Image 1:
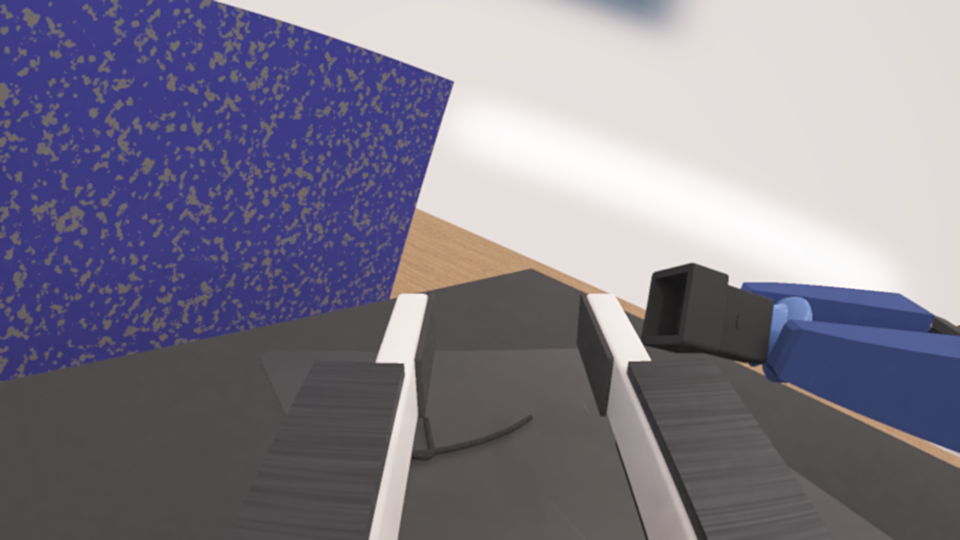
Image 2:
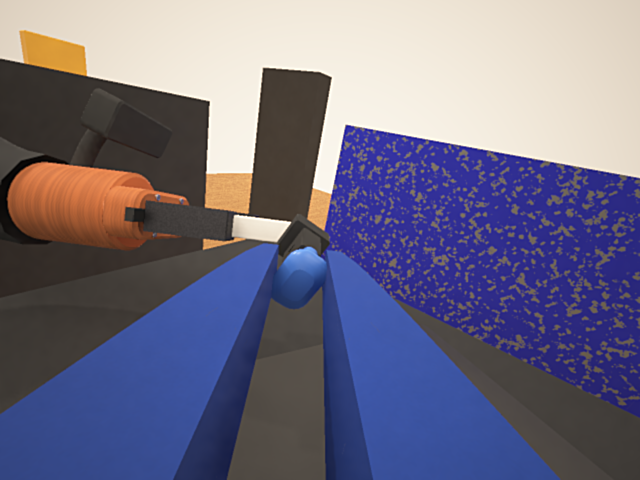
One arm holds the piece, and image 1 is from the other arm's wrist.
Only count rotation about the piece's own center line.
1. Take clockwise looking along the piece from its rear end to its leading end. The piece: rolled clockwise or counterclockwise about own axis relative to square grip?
Clockwise

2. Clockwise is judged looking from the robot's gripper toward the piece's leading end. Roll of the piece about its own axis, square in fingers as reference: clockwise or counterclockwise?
Clockwise

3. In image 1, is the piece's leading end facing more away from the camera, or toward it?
Toward

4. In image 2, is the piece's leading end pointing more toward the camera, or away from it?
Away
